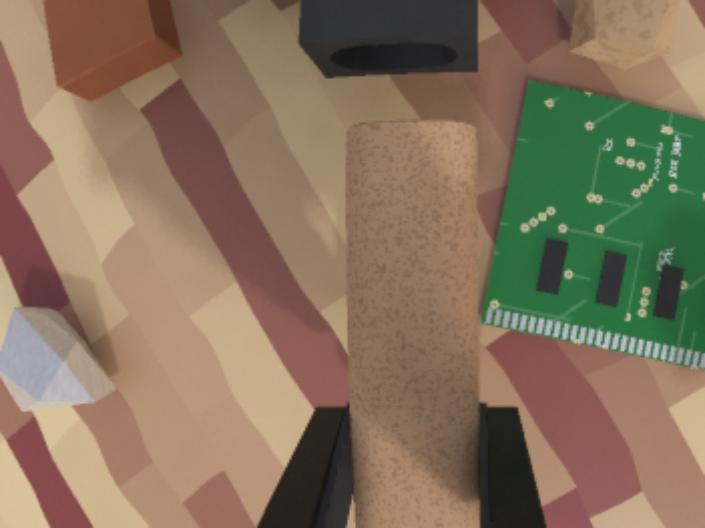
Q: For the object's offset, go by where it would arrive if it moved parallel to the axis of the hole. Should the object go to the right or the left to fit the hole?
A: It should go to the left.
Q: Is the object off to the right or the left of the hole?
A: It's off to the right.
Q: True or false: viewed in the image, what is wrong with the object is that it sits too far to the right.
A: True
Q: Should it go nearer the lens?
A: No
